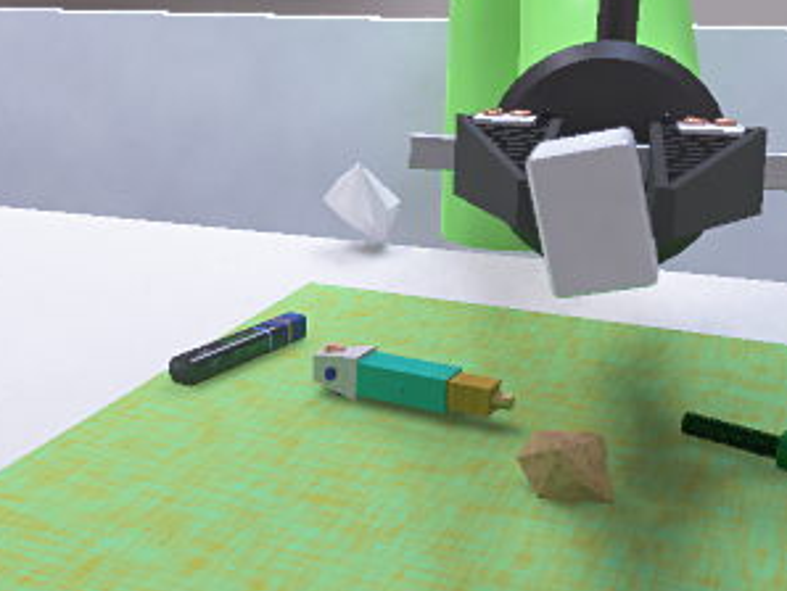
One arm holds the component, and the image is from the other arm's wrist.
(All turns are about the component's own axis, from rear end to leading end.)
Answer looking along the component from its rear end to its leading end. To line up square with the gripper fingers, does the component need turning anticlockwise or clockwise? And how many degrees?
Anticlockwise, 14 degrees
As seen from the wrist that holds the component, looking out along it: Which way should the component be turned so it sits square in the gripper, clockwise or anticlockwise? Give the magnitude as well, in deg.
Anticlockwise, 14 degrees
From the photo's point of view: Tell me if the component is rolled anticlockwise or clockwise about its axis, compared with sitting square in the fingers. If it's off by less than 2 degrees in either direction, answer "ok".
Anticlockwise
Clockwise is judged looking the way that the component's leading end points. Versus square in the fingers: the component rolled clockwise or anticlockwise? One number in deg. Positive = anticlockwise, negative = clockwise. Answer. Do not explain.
-14
